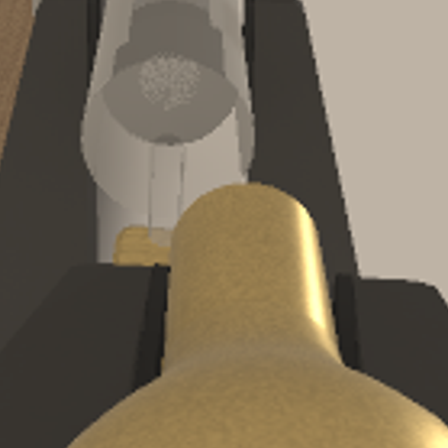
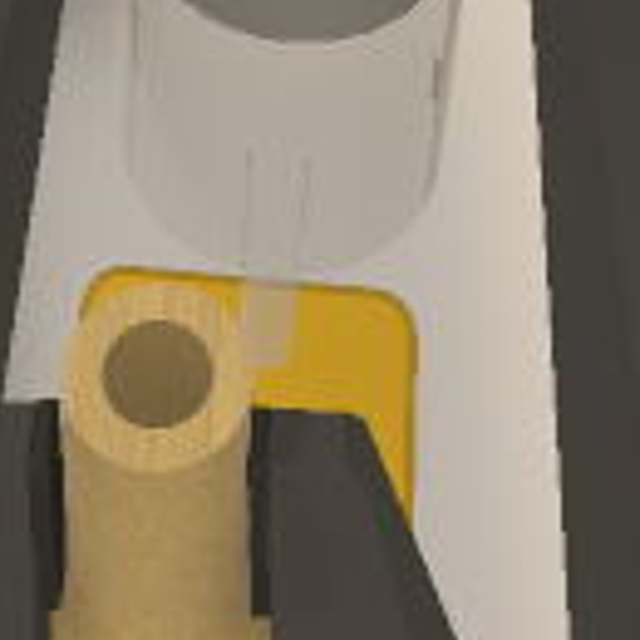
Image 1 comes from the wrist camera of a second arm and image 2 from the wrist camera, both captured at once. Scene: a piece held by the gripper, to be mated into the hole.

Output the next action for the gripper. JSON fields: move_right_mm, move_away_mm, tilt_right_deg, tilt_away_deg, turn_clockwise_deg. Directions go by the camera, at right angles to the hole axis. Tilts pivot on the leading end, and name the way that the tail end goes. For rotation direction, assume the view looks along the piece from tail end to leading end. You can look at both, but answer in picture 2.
{"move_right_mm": -7.3, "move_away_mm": 2.8, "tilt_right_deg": -1, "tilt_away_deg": 0, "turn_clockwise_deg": 0}
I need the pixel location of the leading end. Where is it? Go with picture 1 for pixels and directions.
(164,232)
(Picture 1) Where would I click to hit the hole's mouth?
(244,250)
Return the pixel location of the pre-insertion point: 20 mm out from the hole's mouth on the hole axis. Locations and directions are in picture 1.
(238,158)
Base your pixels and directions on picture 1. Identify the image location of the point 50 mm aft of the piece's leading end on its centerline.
(171,53)
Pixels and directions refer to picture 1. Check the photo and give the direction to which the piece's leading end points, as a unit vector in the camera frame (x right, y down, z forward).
[0.01, 0.36, -0.93]
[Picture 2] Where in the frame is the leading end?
(265,346)
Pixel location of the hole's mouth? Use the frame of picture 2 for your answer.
(157,373)
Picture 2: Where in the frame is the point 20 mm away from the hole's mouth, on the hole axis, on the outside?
(158,188)
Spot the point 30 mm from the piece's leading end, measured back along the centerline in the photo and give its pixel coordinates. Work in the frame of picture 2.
(287,34)
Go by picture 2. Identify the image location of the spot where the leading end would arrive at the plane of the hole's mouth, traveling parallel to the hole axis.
(261,415)
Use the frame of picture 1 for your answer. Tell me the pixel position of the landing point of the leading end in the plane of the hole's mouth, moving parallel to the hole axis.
(162,273)
